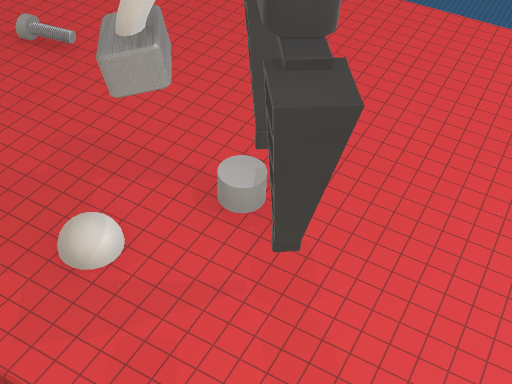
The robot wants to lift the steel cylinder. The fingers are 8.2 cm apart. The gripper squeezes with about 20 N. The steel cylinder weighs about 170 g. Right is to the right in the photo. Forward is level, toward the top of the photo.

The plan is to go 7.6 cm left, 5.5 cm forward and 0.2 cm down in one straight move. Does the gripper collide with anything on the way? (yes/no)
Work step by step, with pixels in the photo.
Path of the gripper's tip: (275, 191) to (162, 134)
Height above the table: 3.9 cm to 3.8 cm
Nothing is in the way.
Answer: no
